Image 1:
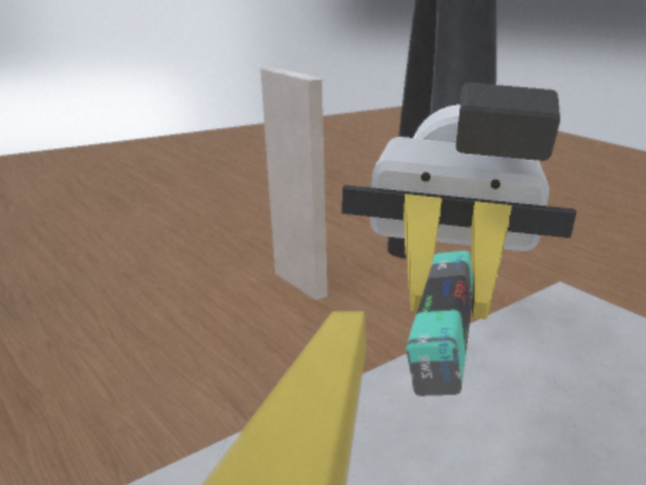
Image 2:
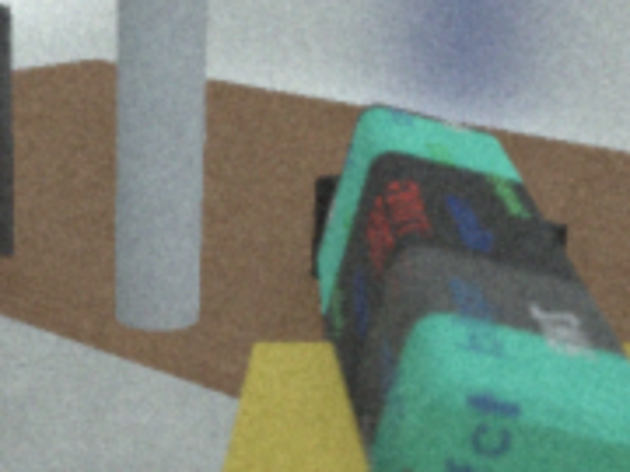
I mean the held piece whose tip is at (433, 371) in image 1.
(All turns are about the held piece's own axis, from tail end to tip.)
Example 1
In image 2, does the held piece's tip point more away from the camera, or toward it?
away
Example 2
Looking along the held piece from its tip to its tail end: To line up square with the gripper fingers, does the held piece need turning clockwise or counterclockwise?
clockwise
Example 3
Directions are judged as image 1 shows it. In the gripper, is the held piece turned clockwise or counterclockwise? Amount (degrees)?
14 degrees counterclockwise
